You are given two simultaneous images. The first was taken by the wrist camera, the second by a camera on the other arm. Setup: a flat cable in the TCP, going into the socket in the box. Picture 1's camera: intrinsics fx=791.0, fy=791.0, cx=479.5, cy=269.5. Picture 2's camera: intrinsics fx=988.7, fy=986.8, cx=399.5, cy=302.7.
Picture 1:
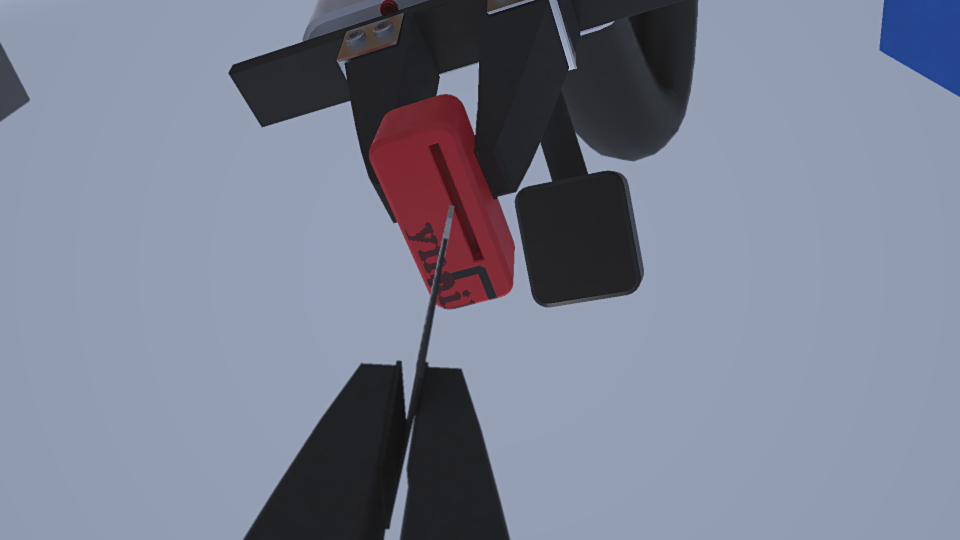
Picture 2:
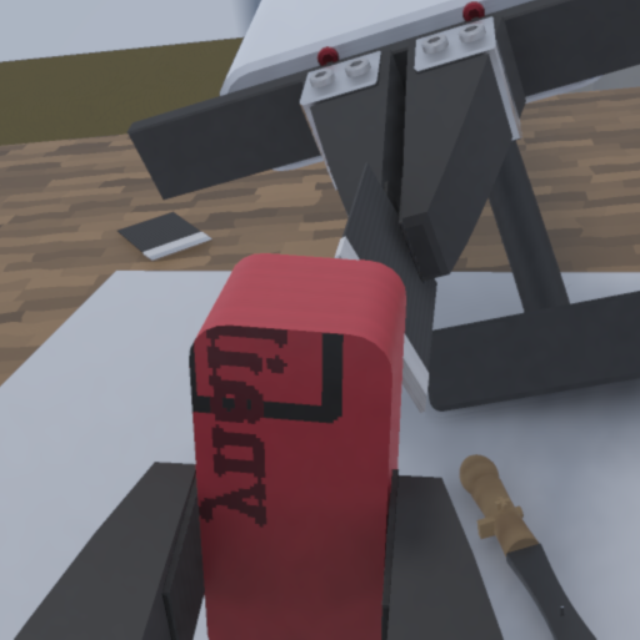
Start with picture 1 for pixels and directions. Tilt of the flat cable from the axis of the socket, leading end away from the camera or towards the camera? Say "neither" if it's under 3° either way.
neither

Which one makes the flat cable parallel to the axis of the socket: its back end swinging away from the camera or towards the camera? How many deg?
Towards, 0.9°

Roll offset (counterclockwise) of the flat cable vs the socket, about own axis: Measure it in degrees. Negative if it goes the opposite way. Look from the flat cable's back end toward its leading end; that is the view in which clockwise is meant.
-30.8

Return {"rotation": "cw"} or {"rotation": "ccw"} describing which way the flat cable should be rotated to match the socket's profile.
{"rotation": "ccw"}

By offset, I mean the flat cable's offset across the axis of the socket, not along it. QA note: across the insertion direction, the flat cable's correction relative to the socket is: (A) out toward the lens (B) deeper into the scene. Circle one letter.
B

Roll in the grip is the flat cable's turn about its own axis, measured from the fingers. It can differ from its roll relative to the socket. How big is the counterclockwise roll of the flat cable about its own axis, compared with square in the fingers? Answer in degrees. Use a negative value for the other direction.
-10.7

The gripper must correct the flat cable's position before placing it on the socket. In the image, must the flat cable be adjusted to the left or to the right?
To the right

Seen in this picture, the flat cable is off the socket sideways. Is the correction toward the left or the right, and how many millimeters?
Toward the right, 1.3 mm
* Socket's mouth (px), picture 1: (457, 205)
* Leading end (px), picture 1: (437, 272)
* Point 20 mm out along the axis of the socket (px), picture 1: (447, 258)
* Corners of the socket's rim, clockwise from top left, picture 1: (428, 146), (438, 143), (483, 259), (474, 262)
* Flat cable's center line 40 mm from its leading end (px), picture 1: (404, 452)
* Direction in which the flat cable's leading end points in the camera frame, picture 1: [0.06, -0.54, 0.84]
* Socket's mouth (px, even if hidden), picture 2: (354, 449)
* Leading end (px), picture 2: (379, 343)
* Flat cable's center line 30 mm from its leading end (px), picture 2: (397, 250)
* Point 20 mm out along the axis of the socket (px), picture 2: (373, 358)
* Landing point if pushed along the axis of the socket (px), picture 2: (353, 468)
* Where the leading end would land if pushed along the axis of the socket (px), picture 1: (452, 193)

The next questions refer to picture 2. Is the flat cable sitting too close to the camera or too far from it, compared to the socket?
Too far

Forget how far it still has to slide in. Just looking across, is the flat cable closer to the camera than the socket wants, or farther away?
farther away
